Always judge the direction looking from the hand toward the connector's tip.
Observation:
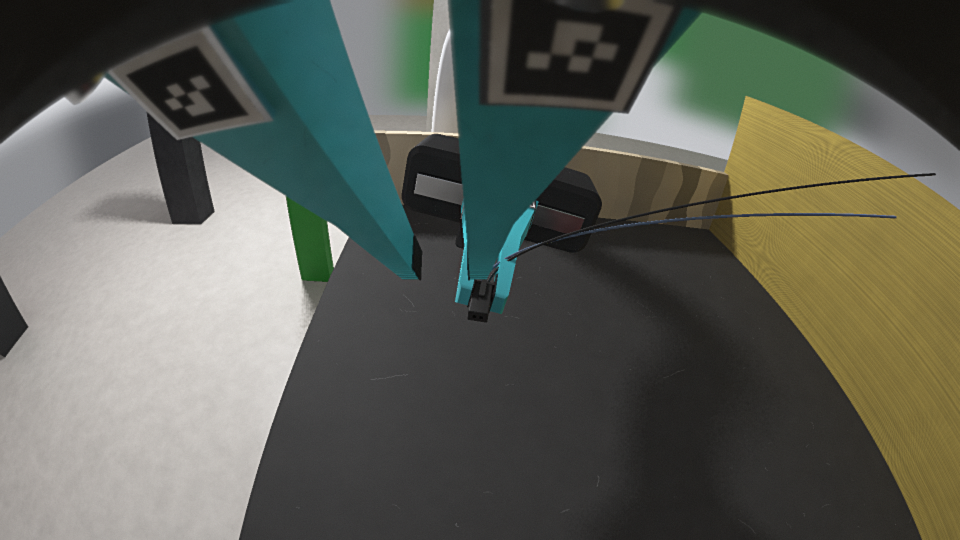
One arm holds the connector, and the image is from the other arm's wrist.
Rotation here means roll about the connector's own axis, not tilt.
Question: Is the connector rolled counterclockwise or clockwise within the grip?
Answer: Clockwise
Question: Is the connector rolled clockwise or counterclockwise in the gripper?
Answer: Clockwise
